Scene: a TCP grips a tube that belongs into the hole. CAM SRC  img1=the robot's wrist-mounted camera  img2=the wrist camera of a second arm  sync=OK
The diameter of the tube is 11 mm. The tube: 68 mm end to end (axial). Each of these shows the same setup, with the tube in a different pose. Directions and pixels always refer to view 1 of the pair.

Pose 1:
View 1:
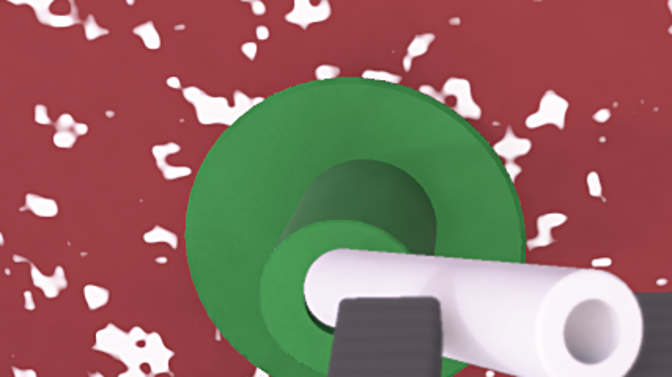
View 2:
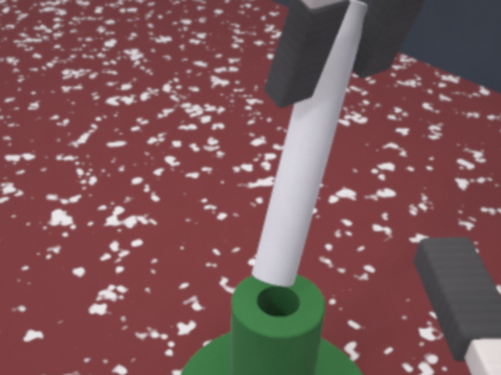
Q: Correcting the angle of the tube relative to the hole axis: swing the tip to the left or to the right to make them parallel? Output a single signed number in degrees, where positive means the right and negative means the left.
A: +19
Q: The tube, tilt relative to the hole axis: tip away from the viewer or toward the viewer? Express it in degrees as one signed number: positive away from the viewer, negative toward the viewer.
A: +23
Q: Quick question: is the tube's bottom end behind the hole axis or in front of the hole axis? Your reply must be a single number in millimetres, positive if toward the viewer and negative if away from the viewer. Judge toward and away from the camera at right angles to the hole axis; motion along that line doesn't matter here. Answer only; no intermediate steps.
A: +3.7
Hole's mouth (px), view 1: (343, 300)
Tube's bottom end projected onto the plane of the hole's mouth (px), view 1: (346, 276)
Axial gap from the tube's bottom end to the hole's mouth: 4.9 mm

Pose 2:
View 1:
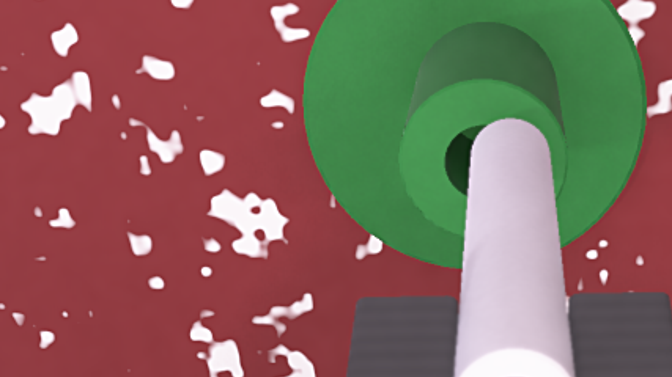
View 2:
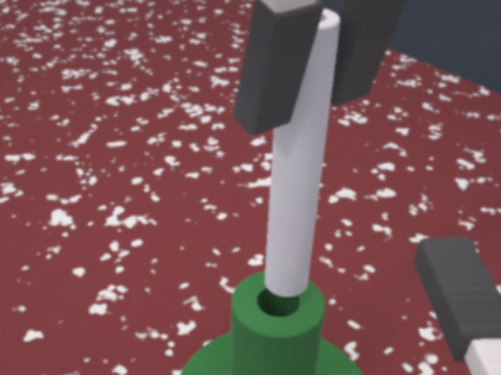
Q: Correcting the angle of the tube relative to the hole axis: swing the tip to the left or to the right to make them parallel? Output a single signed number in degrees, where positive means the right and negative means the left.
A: 0
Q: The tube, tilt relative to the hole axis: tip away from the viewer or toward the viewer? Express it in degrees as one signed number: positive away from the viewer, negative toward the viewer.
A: 0
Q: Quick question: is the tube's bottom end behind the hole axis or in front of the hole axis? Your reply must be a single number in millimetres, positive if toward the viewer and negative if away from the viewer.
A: +2.1
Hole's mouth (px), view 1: (483, 163)
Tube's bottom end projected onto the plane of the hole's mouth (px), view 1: (510, 149)
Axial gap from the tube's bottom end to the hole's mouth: 3.3 mm

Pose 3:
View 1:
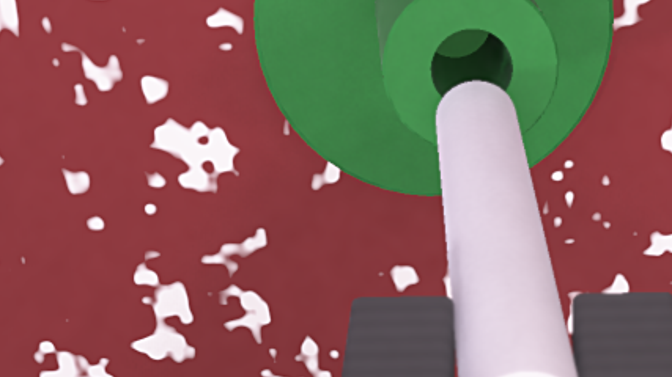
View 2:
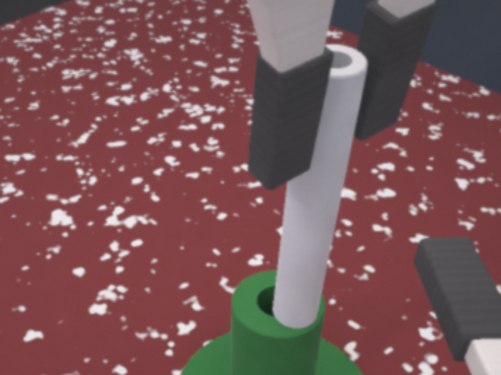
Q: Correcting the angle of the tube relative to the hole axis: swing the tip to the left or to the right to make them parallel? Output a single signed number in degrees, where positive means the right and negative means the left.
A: -4
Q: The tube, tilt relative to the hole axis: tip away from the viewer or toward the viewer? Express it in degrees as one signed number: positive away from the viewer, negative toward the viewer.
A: -4
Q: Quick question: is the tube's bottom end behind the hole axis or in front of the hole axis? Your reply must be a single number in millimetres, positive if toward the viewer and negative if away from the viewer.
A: -6.1
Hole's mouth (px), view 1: (471, 69)
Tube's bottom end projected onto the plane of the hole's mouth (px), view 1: (474, 114)
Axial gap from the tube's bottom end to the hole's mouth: 2.0 mm

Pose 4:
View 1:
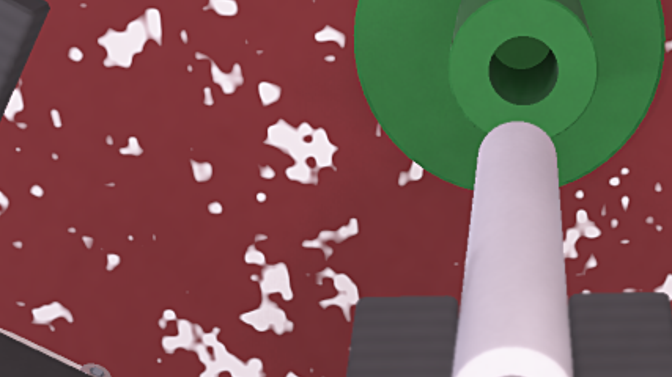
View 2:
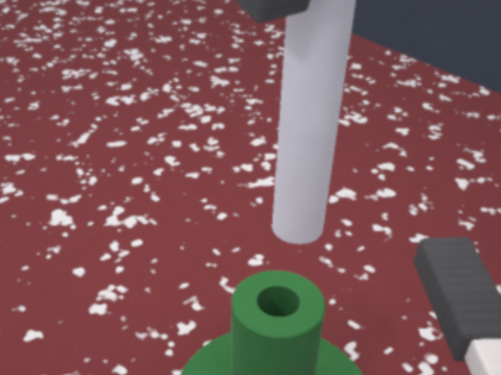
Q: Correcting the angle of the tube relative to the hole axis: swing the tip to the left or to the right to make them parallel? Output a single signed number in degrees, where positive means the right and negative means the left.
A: -1
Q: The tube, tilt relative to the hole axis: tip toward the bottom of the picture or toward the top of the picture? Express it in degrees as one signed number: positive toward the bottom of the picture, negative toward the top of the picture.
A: -1
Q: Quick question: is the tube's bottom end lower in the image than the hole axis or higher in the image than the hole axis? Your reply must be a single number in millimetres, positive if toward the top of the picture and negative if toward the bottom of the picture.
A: -5.9
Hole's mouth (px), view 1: (523, 71)
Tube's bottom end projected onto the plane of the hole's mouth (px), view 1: (515, 107)
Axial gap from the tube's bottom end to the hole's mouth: 29.1 mm

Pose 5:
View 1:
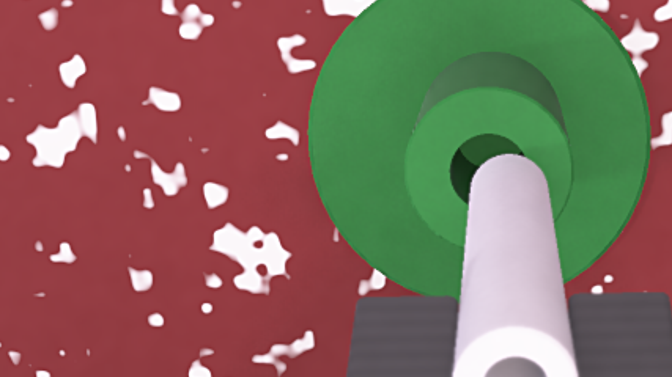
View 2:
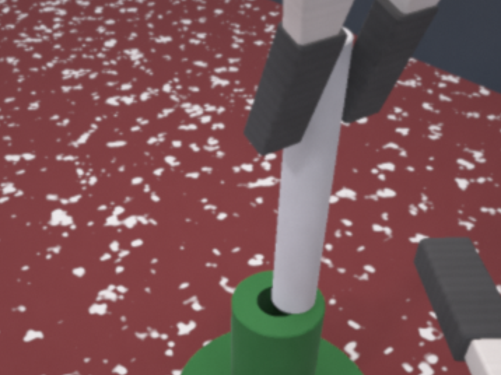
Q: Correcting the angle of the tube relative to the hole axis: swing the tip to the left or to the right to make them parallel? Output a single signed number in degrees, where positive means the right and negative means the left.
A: 0
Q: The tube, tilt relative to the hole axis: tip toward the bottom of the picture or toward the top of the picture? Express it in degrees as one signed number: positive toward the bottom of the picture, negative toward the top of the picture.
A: 0
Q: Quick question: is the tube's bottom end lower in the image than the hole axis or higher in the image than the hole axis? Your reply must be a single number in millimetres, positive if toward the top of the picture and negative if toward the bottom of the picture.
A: -2.4
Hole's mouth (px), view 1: (489, 172)
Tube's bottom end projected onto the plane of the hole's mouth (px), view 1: (509, 189)
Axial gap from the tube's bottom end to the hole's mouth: 1.8 mm
